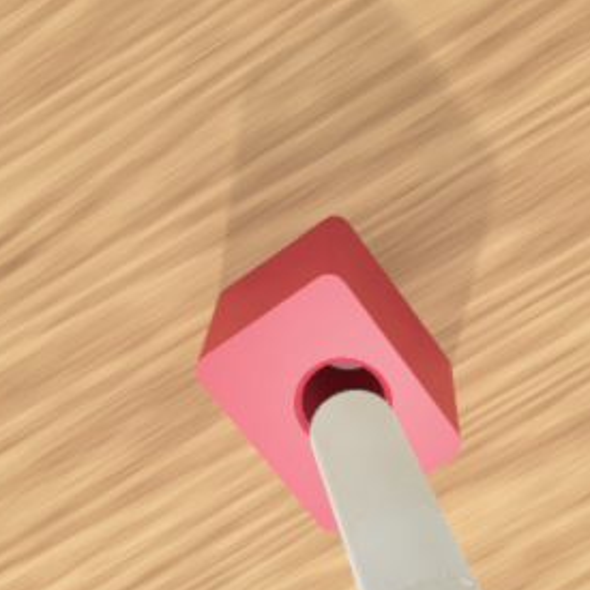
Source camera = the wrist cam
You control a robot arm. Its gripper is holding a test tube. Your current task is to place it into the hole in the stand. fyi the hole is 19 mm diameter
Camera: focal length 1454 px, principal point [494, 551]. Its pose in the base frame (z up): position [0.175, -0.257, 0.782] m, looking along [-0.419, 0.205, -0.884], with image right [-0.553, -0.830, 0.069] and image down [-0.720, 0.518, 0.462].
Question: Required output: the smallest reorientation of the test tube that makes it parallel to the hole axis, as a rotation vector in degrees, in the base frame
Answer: [-8, 5, 0]
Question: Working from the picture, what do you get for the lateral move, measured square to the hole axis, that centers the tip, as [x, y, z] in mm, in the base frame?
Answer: [-5.5, 7.5, 0.0]
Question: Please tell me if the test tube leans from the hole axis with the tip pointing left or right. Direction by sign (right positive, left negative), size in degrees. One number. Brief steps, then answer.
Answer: Tip at [353, 430]
50 mm back along its center line: [398, 540]
If it were straight, that would be at [348, 545]
The difference has a component of 49.3 px right
At about 5.94 px/mm, that's 49.3 / 5.94 = 8.3 mm
Its back end leans asin(8.3 / 50) = 10° that way, so its tip points left
Answer: -10
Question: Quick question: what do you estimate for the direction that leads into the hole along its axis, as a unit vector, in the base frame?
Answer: [0.00, 0.00, -1.00]
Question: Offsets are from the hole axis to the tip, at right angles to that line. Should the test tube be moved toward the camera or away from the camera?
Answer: away from the camera
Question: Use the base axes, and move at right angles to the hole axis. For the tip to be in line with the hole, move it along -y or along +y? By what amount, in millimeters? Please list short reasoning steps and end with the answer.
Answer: Move right ≈ -2.3 mm, along [-0.63, -0.78, 0.00]
Move to the far side ≈ 9.0 mm, along [-0.78, 0.63, 0.00]
y: -2.3 × -0.78 + 9.0 × 0.63 = 7.5 mm
Answer: +y, 7.5 mm
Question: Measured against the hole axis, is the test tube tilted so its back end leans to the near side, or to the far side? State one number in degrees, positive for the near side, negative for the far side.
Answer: 1
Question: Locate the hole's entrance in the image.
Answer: [343, 404]
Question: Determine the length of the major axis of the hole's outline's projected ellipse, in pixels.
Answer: 85 px
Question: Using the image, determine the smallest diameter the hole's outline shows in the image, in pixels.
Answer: 78 px
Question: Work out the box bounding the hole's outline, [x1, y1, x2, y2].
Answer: [301, 364, 386, 443]
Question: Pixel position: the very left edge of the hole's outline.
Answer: [301, 401]
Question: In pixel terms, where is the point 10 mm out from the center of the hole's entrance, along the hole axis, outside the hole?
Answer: [342, 421]
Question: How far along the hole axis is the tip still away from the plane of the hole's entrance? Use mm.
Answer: 36.2 mm
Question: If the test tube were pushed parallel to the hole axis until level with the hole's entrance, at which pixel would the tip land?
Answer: [356, 367]
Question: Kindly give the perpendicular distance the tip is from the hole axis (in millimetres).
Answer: 9.3 mm
